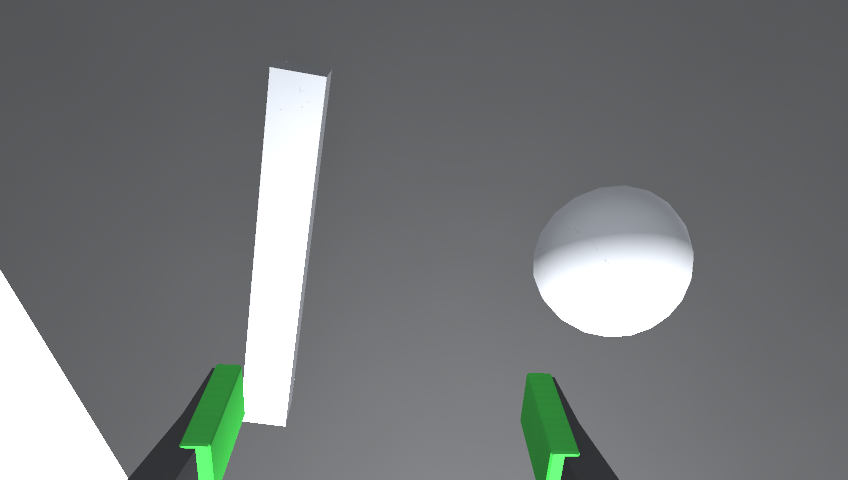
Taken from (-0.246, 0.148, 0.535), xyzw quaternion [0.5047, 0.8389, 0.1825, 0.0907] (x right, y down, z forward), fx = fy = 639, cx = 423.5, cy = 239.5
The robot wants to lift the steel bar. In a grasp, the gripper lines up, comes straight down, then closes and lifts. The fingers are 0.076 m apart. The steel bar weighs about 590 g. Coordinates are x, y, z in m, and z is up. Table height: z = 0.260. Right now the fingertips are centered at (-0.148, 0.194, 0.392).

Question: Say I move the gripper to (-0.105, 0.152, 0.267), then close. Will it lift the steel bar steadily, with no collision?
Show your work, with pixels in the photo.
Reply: Open fingertips: (183, 258) and (350, 264)
Their height above the table: 0.007 m
Way in: clear.
The fingers overlap it by 0.013 m from their tips.
Width at the pads: 0.023 m
Once gripped, the pads press on it about 5° from head-on.
Weight: about 590 g
Center of mass: (282, 259), 0.003 m horizontally from the middle of where it's gripped
The pads can hold that.
Answer: Yes

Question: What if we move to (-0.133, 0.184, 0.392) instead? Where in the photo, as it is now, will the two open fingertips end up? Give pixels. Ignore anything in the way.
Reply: (188, 418) and (463, 424)

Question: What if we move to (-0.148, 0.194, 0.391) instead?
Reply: (245, 387) and (522, 394)

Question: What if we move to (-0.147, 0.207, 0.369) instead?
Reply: (299, 365) and (544, 371)

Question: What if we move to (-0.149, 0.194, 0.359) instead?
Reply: (267, 326) and (505, 333)

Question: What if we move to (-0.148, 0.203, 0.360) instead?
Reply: (294, 340) and (531, 347)

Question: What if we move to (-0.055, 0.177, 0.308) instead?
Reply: (167, 416) and (343, 420)
